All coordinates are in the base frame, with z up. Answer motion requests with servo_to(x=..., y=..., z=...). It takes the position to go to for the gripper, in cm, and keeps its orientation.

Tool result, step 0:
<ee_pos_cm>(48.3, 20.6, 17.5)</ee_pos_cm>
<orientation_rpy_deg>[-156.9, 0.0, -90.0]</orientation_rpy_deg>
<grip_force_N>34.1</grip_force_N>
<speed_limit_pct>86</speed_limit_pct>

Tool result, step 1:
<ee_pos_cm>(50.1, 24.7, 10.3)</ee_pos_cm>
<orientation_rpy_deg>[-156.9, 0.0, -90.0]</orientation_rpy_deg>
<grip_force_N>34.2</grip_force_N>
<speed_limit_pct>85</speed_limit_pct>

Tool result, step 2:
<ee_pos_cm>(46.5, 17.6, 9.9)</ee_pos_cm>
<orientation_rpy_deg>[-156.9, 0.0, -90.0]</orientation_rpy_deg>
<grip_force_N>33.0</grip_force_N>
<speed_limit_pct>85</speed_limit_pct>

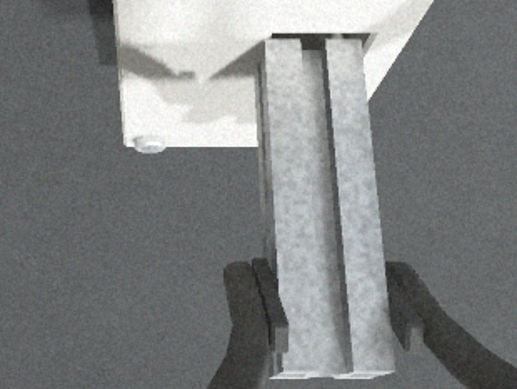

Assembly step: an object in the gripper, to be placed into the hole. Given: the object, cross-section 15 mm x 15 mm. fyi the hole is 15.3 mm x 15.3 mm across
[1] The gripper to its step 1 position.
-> servo_to(x=50.1, y=24.7, z=10.3)
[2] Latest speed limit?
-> 85%
